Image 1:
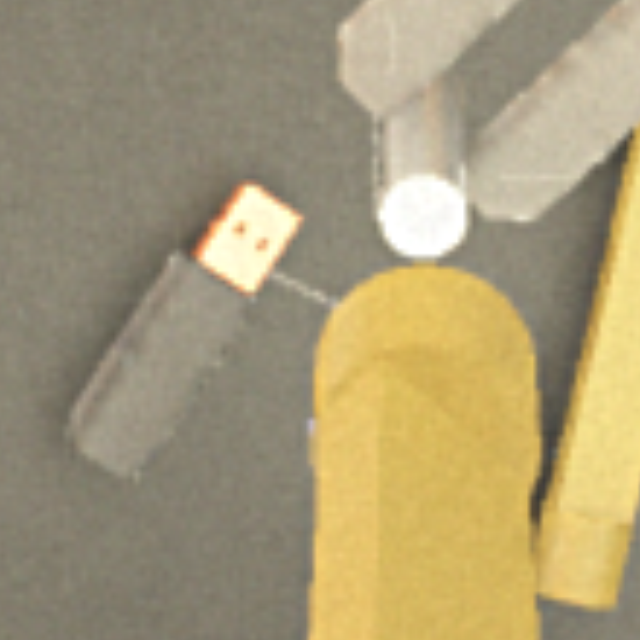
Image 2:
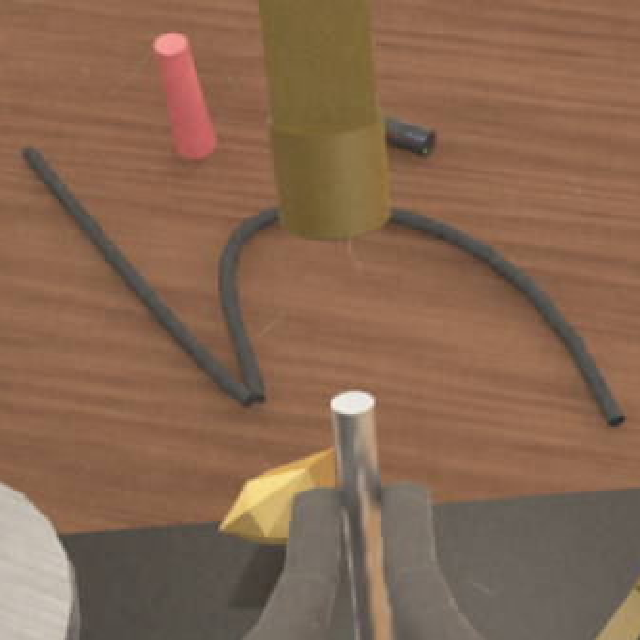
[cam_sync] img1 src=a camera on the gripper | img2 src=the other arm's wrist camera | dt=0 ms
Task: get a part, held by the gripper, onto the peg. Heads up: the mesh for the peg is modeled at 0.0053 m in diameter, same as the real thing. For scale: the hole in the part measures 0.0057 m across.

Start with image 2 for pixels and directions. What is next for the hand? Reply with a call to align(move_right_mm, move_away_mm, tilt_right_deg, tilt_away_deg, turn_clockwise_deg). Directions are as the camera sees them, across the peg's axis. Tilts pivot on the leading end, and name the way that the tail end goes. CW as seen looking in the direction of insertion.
align(0.0, 0.0, 0, 0, 0)
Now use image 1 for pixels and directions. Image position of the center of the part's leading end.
(425,366)
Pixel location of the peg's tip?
(423,216)
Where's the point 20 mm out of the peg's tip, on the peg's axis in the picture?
(424,337)
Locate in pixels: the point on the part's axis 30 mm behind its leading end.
(427,599)
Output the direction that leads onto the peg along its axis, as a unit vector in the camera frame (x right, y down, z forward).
[-0.05, -0.48, 0.87]
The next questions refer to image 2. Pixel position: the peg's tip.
(352,402)
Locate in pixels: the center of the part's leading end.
(335,218)
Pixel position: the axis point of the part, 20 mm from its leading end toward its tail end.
(318,36)
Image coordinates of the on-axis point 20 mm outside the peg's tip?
(338,254)
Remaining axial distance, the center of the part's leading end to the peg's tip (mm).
24.3 mm
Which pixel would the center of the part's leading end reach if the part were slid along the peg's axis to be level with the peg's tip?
(352,402)
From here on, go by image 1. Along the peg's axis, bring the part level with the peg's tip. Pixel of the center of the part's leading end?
(424,216)
